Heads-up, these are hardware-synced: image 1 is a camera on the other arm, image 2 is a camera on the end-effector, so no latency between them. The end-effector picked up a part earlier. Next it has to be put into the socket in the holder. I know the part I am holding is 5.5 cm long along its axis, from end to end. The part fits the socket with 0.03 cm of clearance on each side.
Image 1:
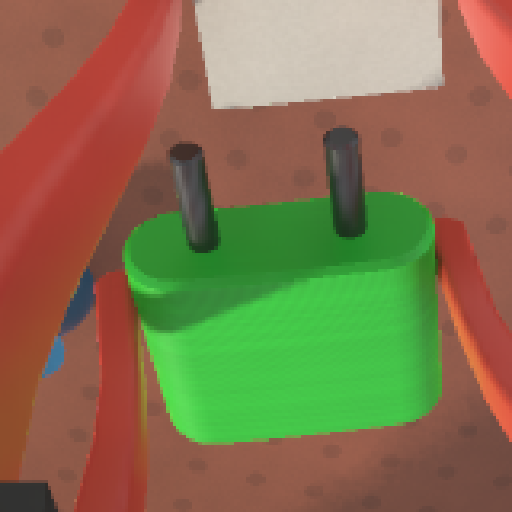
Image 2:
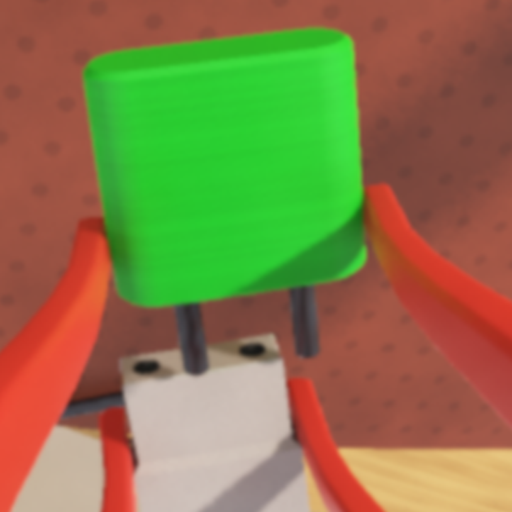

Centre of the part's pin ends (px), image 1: (262, 144)
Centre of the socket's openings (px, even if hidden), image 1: (325, 77)
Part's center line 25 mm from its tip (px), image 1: (283, 275)
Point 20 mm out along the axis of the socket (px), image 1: (338, 187)
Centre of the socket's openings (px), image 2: (199, 358)
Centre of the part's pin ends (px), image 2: (252, 362)
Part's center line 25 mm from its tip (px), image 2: (237, 232)
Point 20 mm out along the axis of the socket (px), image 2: (184, 260)
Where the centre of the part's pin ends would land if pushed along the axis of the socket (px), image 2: (254, 375)
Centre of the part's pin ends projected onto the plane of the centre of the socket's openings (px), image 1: (260, 128)
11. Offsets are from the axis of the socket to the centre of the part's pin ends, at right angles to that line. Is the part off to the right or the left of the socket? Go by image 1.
It's off to the left.
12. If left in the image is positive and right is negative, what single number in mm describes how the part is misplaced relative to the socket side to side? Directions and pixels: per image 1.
+8.8 mm
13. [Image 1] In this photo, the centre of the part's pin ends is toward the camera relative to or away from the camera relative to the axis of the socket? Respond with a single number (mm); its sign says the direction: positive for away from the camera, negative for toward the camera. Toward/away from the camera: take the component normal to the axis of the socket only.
-7.9
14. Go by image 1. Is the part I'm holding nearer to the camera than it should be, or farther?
It's nearer than it should be.
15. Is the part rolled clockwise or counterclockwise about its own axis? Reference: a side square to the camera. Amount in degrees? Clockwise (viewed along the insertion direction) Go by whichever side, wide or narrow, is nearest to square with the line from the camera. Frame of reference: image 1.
3 deg counterclockwise
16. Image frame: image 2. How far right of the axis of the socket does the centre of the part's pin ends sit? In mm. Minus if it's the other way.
9.0
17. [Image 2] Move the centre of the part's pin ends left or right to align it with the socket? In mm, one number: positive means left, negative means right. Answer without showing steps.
9.0
